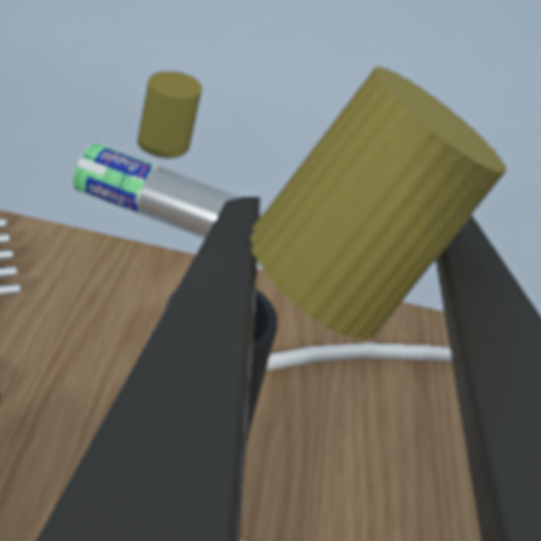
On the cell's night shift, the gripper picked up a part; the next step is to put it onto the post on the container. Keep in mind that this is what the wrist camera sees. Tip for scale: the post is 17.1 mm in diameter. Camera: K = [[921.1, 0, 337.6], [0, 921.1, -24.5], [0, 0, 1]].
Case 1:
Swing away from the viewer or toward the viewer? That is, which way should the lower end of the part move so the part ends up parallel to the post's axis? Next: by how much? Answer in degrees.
13° away
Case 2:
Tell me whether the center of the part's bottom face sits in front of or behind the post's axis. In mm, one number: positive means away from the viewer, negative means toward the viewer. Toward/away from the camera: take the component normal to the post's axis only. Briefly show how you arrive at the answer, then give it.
Lower end at (314, 278), post at (223, 312)
Gap along the axis ≈ 14.7 mm
Pushed straight on, it lands at (291, 359)
Its miss has a component of 26.7 px toward the viewer
Scale that way ≈ 4.89 px/mm
Offset = 26.7 / 4.89 = 5.5 mm
=> -5.5
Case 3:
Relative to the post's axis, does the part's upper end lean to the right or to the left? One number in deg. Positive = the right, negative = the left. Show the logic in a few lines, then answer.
Lower end at (314, 278)
20 mm back along its center line: (401, 166)
If it were straight, that would be at (349, 156)
The difference has a component of 55.7 px to the right
At about 7.49 px/mm, that's 55.7 / 7.49 = 7.4 mm
Its upper end leans asin(7.4 / 20) = 22° that way, so its lower end points to the left
=> 22
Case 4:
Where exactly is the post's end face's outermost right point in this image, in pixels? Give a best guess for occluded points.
(278, 327)
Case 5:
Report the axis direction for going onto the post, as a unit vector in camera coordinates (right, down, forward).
[-0.24, 0.91, 0.34]
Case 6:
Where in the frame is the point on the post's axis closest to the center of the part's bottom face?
(242, 233)
